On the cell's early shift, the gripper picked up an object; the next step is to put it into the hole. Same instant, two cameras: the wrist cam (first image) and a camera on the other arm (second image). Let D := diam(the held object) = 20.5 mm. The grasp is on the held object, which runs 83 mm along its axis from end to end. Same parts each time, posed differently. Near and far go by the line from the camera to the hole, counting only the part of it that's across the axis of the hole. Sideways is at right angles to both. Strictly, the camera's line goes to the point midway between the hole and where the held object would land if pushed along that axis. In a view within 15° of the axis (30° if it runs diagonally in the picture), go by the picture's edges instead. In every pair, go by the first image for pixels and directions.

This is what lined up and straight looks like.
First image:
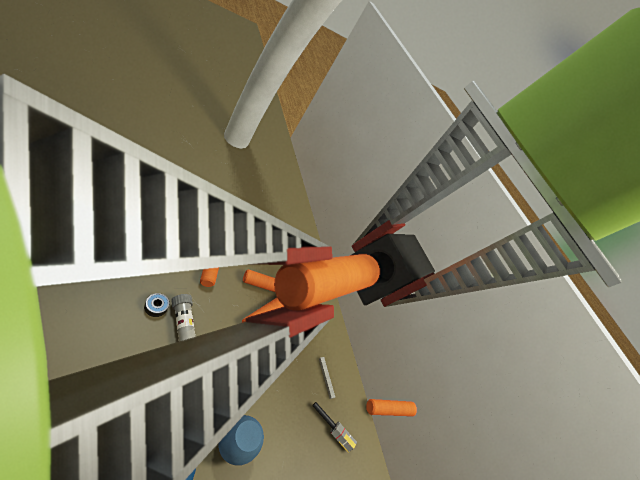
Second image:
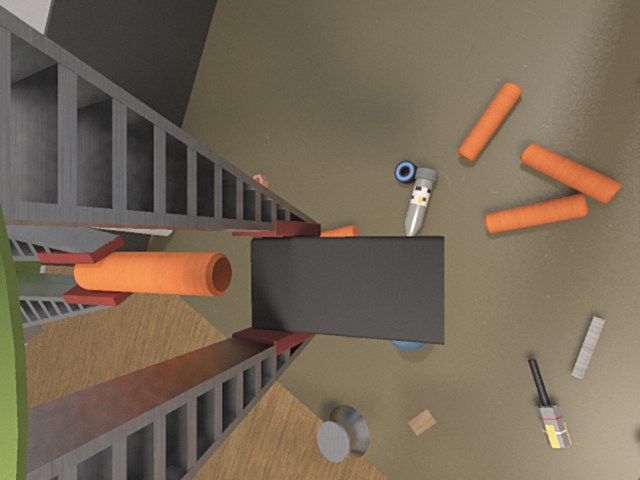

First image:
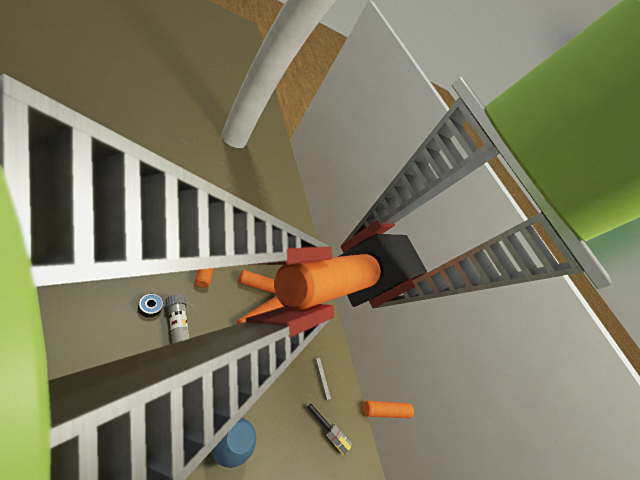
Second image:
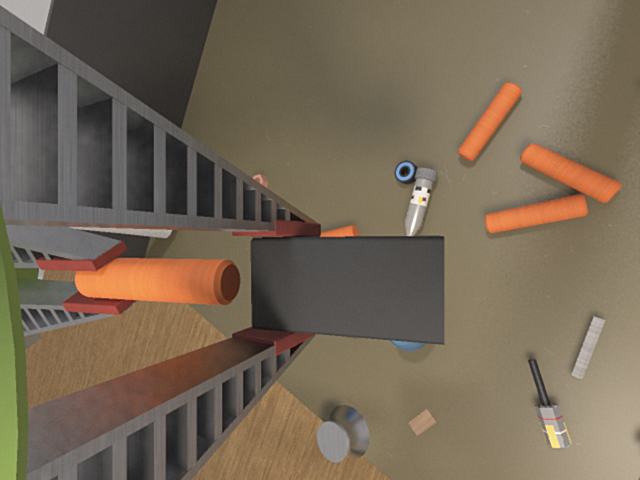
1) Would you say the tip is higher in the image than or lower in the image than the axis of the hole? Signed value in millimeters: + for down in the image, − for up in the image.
1.2
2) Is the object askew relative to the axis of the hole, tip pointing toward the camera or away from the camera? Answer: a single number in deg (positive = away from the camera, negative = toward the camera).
0
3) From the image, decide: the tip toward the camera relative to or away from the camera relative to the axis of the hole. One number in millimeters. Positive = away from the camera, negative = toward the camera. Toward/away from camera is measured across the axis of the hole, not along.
-6.0
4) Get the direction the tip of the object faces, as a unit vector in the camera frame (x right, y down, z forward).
[0.49, 0.00, 0.87]
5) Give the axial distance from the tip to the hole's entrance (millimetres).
16.6

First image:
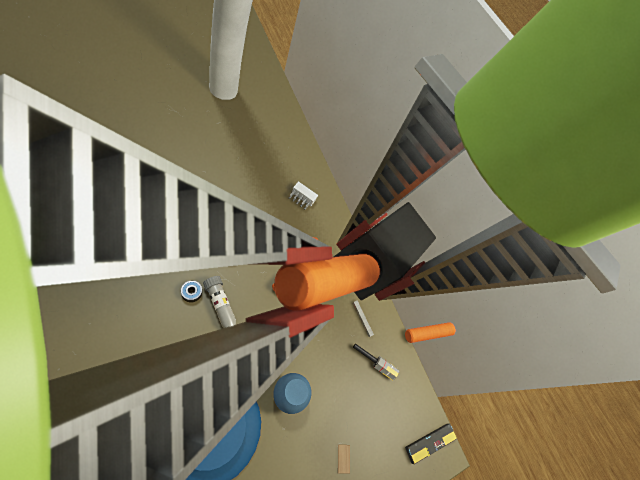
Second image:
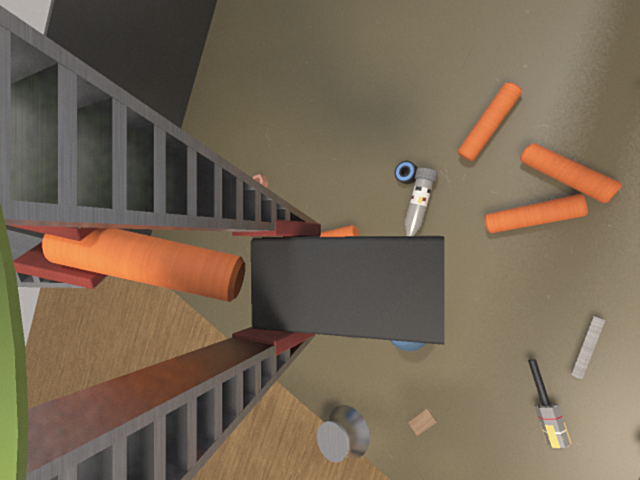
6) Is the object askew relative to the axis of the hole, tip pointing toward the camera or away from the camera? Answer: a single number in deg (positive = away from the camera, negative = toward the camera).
18
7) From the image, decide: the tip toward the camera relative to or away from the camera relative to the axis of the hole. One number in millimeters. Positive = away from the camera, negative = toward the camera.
-5.8
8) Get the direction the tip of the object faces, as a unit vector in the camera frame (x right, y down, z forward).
[0.48, 0.00, 0.87]
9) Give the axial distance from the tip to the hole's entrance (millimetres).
11.6

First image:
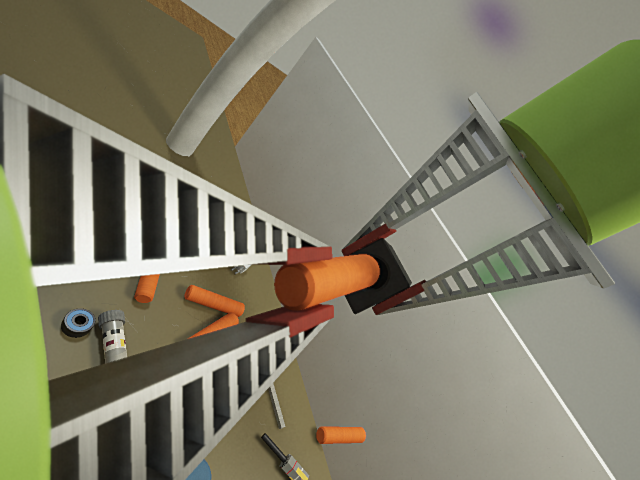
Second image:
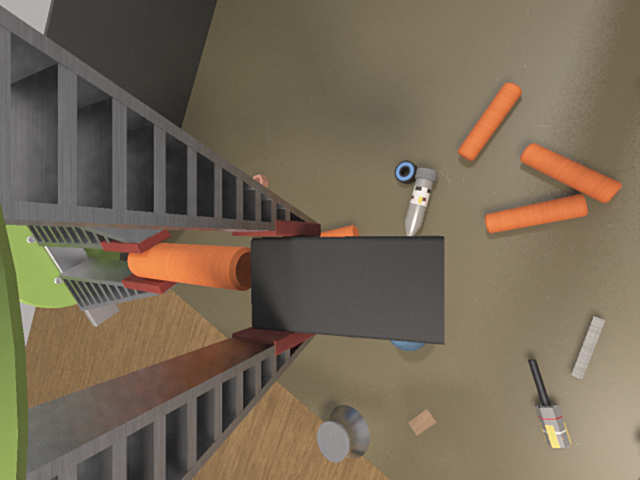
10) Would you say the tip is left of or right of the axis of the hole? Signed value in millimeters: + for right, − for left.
-2.2
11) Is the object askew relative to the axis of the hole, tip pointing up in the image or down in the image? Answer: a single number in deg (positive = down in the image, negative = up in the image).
-5
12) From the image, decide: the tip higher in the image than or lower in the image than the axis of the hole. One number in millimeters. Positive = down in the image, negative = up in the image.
-1.8
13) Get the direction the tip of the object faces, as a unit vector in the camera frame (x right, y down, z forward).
[0.48, 0.00, 0.87]
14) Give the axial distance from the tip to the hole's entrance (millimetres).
11.3

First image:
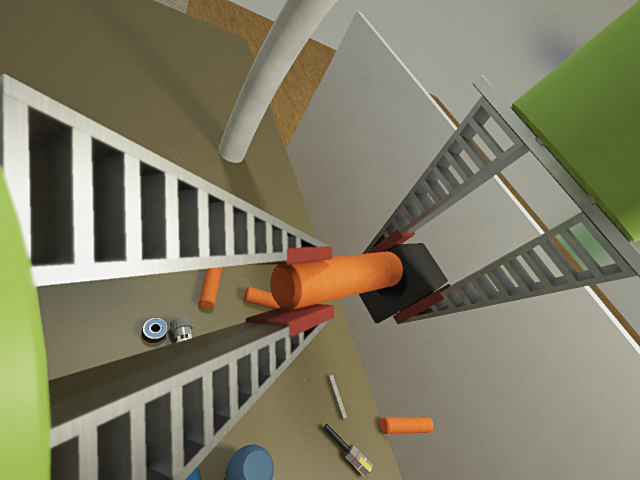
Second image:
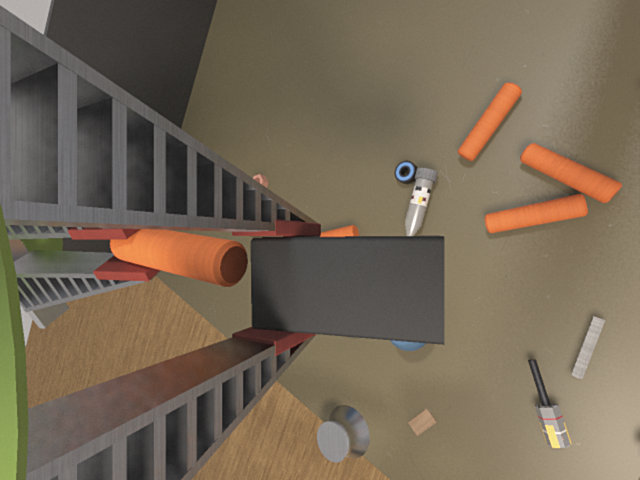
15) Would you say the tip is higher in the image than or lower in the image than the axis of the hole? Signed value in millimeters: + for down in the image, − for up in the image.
-7.5
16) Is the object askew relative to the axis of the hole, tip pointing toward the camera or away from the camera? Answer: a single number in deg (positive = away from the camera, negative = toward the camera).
-15
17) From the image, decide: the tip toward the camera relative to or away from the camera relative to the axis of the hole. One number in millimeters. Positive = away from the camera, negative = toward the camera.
-7.3
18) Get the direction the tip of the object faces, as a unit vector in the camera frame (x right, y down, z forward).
[0.69, -0.03, 0.72]
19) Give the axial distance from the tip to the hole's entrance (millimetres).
12.4

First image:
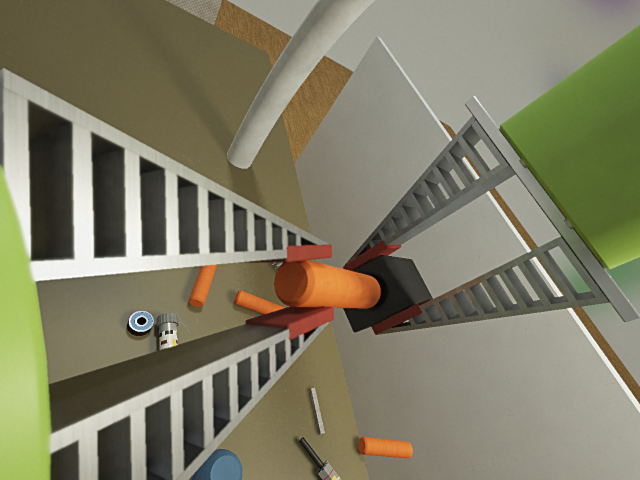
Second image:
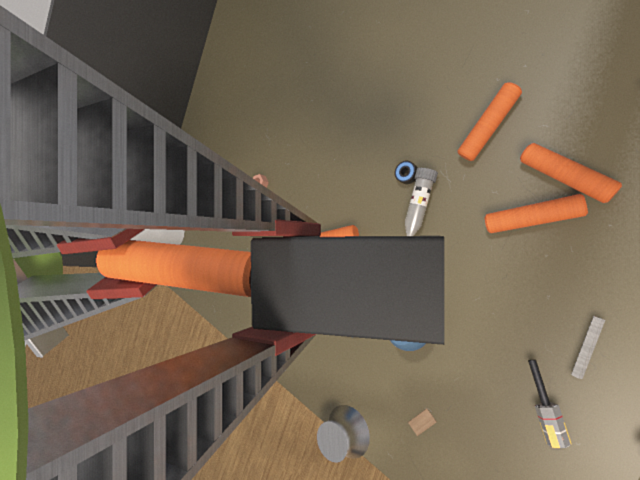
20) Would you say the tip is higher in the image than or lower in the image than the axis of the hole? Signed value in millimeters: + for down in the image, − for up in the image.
0.0
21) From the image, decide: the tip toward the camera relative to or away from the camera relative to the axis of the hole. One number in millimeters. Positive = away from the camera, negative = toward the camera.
0.3
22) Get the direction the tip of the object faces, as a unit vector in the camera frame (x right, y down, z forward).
[0.49, 0.18, 0.85]
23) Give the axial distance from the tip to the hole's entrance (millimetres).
6.3
